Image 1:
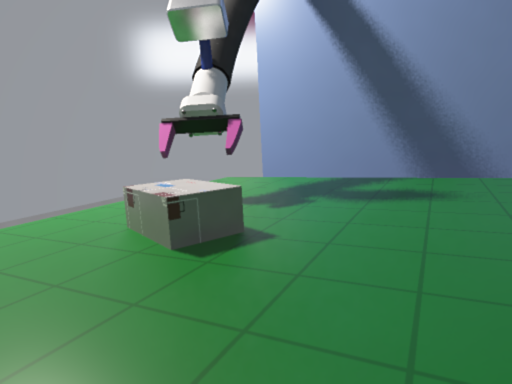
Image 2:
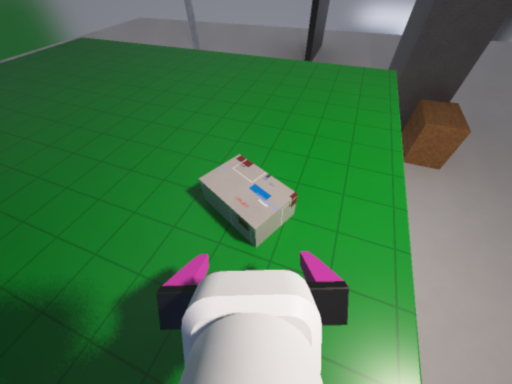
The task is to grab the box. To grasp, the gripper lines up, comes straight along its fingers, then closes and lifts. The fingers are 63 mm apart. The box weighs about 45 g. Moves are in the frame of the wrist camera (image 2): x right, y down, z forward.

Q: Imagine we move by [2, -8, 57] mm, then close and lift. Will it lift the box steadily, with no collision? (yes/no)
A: no

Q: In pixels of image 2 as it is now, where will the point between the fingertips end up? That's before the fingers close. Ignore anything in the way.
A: [256, 231]

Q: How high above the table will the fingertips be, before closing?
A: 19 mm

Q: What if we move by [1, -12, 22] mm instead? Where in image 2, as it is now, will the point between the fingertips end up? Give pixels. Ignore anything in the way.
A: [255, 235]

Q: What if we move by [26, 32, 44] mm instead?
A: [284, 280]

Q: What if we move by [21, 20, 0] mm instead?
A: [284, 287]

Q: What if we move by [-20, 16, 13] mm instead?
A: [228, 274]

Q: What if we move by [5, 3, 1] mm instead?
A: [261, 263]

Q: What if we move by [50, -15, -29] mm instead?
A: [343, 247]

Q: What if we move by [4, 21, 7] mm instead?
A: [259, 284]
